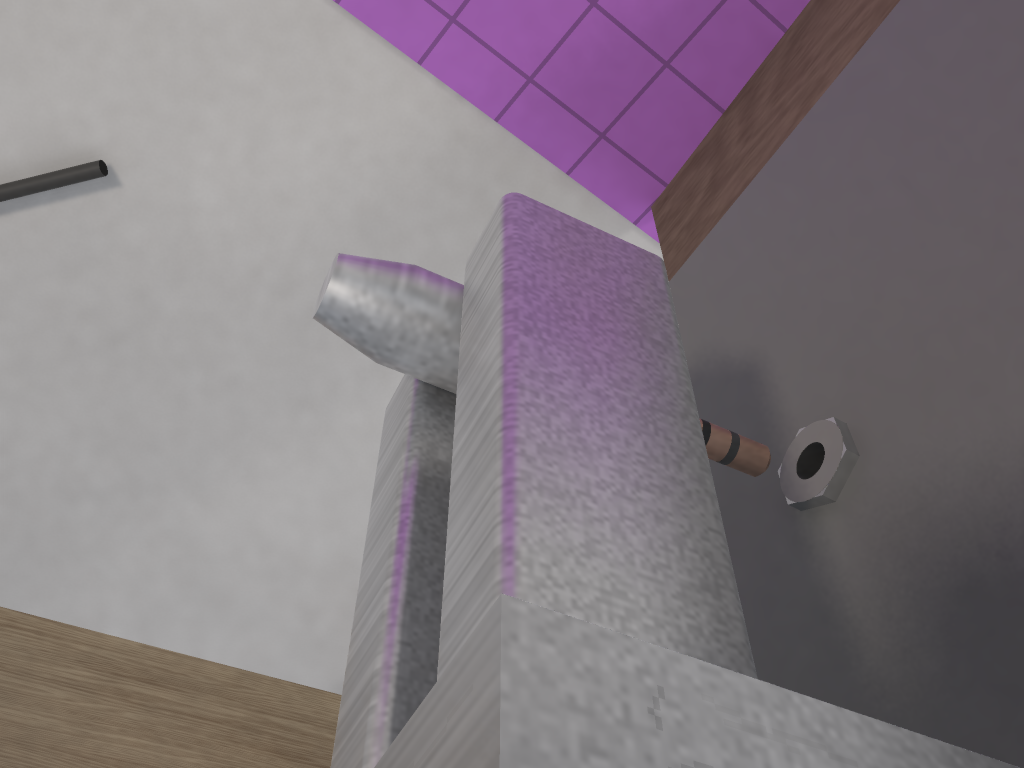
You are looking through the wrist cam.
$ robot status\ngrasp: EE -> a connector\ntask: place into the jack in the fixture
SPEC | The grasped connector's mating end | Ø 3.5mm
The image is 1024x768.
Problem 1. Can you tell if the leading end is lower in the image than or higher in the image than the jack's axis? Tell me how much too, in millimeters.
lower, 2.4 mm
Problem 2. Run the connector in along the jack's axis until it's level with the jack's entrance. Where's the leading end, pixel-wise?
(798, 480)
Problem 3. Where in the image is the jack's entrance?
(810, 460)
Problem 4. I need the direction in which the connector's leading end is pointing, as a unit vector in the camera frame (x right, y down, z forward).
[0.89, 0.36, 0.27]
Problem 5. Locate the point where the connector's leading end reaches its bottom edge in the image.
(759, 473)
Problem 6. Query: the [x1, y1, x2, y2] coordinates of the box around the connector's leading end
[756, 451, 770, 473]
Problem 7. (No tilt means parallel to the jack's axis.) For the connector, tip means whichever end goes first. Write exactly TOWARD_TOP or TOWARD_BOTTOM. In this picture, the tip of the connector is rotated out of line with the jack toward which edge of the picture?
TOWARD_TOP
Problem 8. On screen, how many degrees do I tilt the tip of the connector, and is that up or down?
4°, down
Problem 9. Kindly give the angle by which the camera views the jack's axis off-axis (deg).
55°
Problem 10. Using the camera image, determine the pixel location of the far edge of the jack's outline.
(800, 455)
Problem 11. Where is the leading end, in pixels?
(763, 462)
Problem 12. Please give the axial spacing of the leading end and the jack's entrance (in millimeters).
4.8 mm
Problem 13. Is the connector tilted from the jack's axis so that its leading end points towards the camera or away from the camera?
towards
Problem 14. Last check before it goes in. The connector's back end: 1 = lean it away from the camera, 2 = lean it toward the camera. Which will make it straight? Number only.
2
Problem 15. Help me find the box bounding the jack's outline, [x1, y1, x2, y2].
[796, 442, 825, 479]
